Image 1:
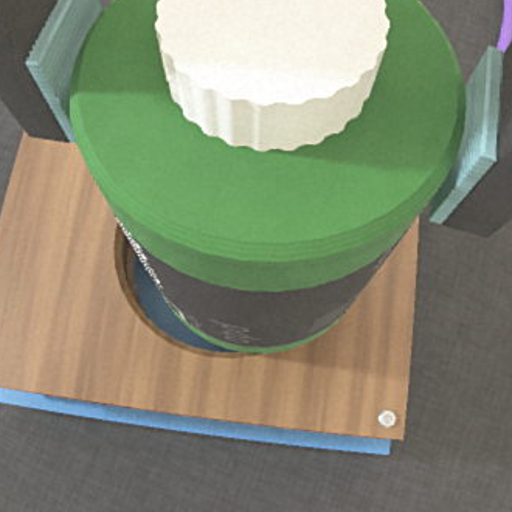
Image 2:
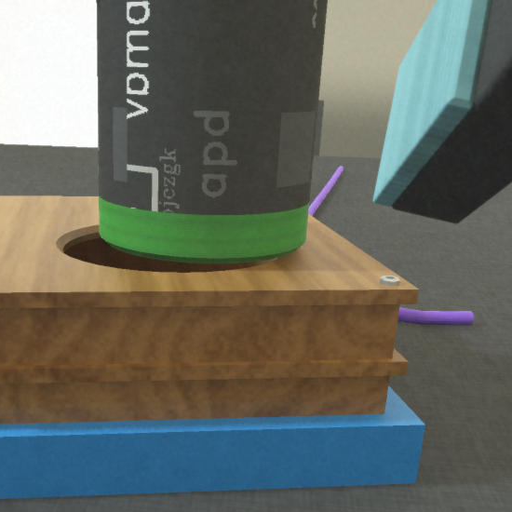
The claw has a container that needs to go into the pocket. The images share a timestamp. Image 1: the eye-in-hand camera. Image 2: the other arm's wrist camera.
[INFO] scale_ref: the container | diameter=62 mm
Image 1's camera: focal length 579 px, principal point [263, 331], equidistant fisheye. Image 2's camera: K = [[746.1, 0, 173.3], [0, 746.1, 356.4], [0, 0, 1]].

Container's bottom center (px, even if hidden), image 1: [259, 248]
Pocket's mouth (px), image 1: [229, 241]
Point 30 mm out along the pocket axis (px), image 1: [225, 201]
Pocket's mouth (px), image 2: [171, 242]
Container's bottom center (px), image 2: [202, 239]
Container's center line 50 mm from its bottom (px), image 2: [208, 62]
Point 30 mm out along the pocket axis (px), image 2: [173, 140]
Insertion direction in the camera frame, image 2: [-0.02, 0.93, 0.37]
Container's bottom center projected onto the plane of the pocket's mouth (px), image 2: [201, 244]
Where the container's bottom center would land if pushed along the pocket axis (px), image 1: [259, 250]

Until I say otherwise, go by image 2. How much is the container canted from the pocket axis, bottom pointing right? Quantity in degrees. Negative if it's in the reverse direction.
0

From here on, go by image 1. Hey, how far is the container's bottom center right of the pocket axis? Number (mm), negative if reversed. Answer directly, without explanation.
8.8
